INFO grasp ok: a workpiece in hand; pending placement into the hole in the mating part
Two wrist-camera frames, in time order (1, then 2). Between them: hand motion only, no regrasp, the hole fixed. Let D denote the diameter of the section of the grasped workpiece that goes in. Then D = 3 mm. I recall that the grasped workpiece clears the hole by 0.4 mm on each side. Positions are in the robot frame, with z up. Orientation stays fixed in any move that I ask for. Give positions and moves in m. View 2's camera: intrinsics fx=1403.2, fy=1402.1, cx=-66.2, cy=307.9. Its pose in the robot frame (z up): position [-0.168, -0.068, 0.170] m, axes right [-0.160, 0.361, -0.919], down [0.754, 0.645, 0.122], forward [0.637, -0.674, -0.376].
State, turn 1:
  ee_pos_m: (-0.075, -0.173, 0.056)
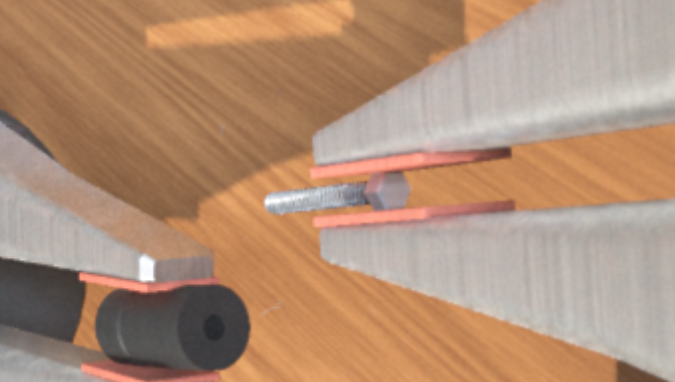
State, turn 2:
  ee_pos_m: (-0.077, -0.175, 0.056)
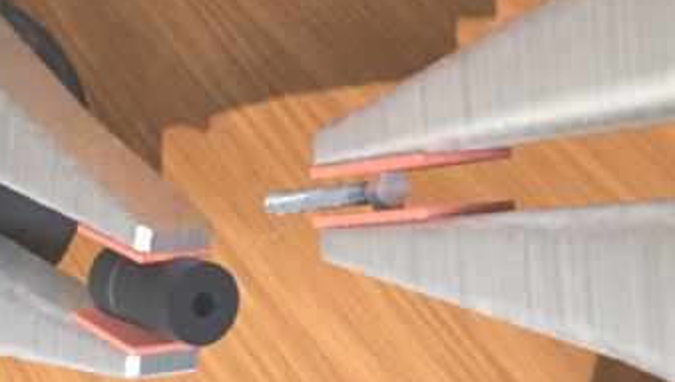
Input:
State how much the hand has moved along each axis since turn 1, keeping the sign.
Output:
(-0.002, -0.002, 0.000)
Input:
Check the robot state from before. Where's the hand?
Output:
(-0.077, -0.175, 0.056)
